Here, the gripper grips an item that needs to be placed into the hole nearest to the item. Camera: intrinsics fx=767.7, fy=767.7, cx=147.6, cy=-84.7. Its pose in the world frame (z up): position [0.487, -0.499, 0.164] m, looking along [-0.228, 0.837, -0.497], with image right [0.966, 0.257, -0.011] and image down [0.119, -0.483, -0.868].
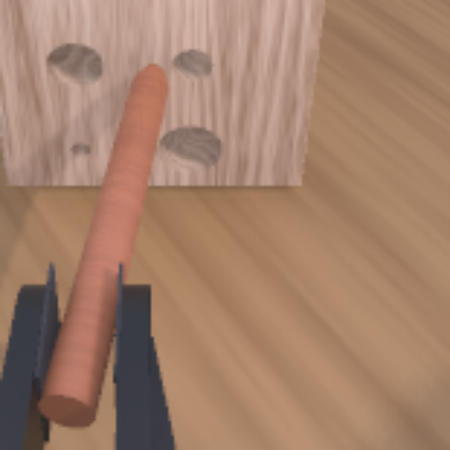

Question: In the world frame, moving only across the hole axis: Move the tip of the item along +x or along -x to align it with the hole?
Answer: +x
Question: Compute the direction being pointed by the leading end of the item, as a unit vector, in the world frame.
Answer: [-0.08, 1.00, 0.01]
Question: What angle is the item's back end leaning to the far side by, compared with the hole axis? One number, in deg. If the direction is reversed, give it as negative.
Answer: 0
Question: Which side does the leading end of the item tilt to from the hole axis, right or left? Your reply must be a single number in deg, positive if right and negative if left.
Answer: 10
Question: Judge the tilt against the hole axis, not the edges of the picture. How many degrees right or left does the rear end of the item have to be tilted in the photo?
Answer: 10° right.
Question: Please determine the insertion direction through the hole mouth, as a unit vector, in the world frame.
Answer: [-0.25, 0.97, 0.00]
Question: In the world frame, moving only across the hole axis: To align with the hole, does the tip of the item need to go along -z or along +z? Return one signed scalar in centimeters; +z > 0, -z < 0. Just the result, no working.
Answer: 0.0
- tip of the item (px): (154, 71)
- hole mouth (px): (192, 65)
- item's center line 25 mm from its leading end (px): (133, 152)
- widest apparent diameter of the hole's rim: 41 px
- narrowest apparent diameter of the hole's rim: 32 px
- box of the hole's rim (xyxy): [171, 49, 212, 81]
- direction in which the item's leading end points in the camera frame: [0.18, -0.50, 0.85]
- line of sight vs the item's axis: 43°
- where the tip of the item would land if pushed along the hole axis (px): (154, 66)
